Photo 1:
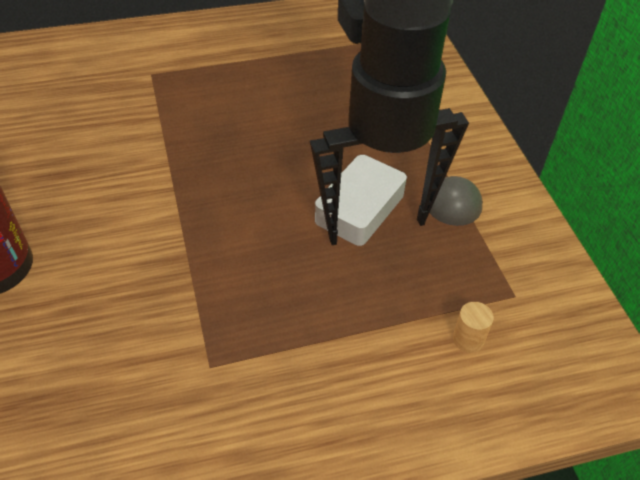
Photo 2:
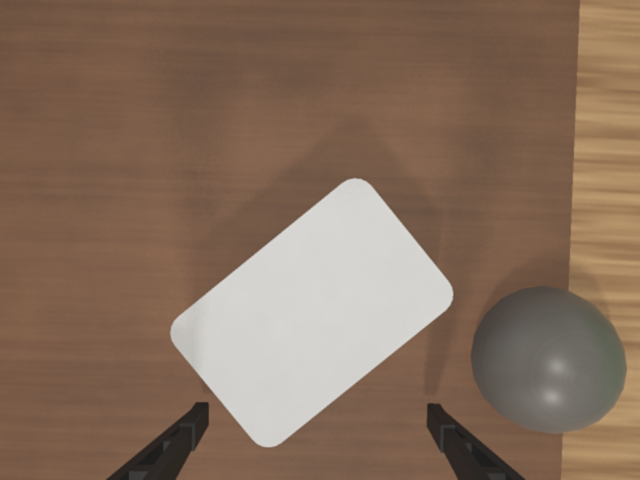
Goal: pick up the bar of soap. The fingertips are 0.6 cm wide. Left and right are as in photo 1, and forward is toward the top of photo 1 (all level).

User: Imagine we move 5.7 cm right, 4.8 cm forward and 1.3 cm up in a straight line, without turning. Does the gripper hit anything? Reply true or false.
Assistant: true
